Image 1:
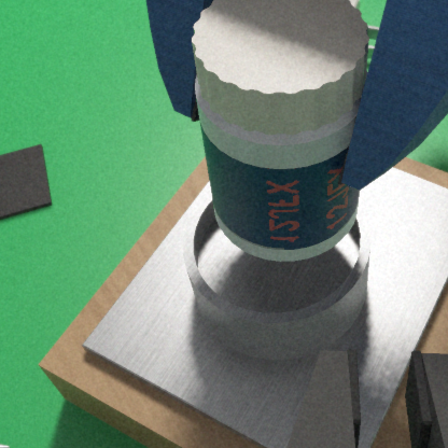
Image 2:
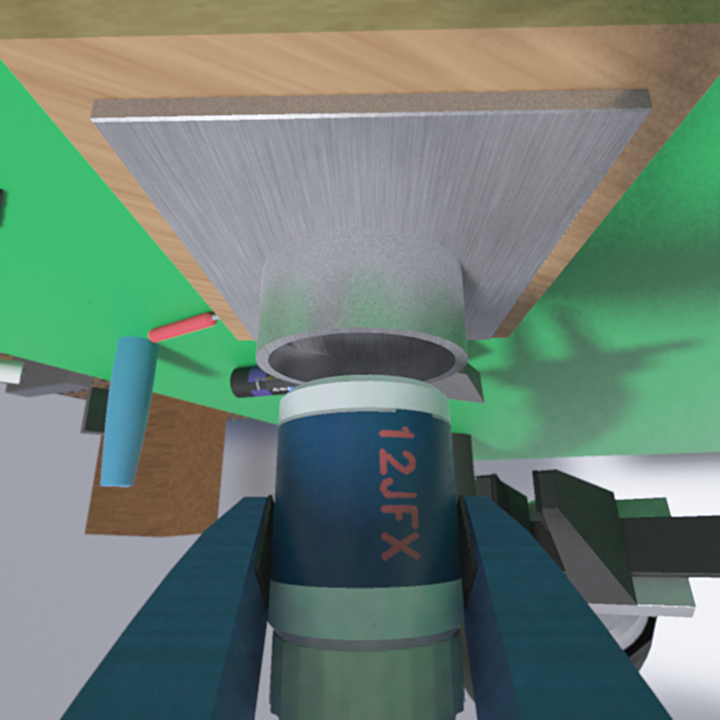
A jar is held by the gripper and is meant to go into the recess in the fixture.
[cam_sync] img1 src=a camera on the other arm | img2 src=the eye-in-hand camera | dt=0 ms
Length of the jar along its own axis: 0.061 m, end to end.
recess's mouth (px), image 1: [277, 236]
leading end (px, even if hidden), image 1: [286, 204]
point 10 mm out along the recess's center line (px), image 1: [274, 216]
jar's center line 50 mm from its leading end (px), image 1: [282, 69]
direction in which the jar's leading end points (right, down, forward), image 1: [-0.02, 0.66, 0.75]
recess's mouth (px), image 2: [361, 365]
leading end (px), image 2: [364, 397]
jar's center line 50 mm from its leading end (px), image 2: [366, 634]
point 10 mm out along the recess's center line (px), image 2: [361, 403]
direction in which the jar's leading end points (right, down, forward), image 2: [-0.01, -0.94, 0.33]
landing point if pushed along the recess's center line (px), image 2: [364, 359]
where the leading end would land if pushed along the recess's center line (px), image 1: [288, 223]
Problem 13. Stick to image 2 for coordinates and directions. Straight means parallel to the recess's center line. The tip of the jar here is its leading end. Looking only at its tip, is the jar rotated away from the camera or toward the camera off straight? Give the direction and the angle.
Away from the camera, 2°
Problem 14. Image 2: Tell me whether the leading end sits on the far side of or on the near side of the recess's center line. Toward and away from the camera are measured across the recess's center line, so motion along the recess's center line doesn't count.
near side
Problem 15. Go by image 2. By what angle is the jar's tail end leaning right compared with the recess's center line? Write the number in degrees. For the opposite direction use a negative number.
0
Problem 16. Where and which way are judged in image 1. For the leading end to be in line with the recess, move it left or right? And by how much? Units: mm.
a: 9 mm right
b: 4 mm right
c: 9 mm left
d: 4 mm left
d
